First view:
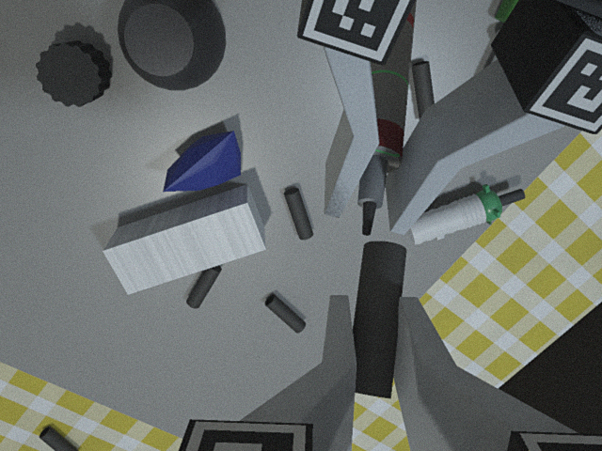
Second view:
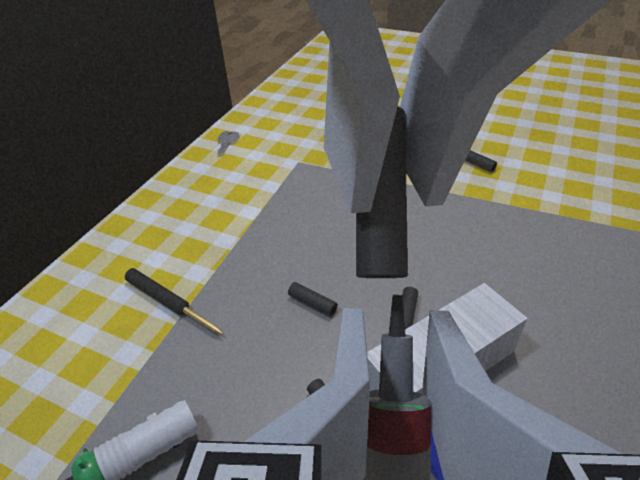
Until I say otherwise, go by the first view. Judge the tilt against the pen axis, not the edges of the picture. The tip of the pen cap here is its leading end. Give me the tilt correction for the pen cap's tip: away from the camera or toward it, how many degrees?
Away from the camera, 6°

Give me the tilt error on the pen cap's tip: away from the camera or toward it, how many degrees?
Toward the camera, 6°

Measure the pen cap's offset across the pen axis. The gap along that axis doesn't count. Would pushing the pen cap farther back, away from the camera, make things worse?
No

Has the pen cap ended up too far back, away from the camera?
No

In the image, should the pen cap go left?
Yes

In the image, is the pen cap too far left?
No
